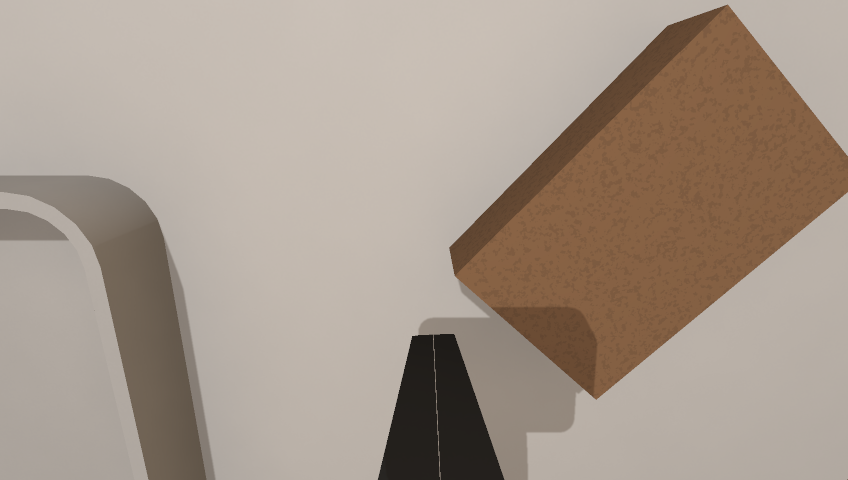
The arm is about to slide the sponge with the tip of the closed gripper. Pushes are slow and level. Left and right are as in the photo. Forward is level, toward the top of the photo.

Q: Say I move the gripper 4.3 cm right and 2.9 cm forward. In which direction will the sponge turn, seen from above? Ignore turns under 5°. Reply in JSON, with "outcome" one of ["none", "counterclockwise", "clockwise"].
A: {"outcome": "none"}
